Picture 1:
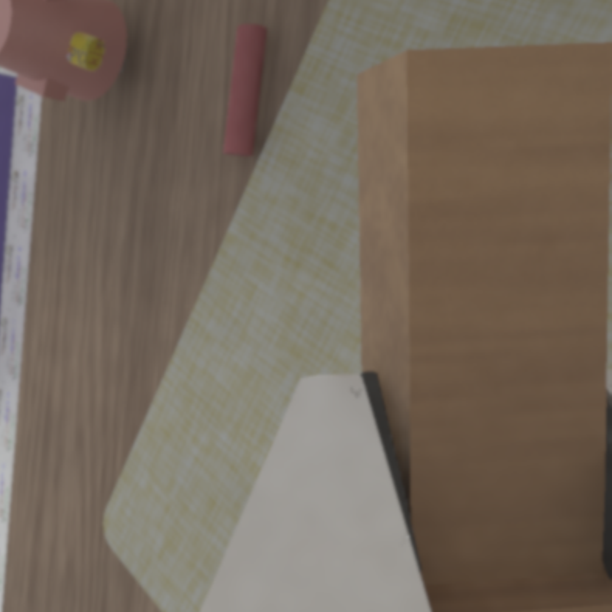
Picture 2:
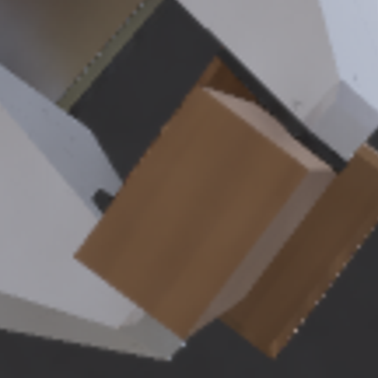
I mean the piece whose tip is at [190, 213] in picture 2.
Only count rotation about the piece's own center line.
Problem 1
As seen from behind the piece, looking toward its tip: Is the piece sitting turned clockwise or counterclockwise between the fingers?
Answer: clockwise
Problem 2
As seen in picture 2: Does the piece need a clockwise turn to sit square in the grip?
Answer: yes
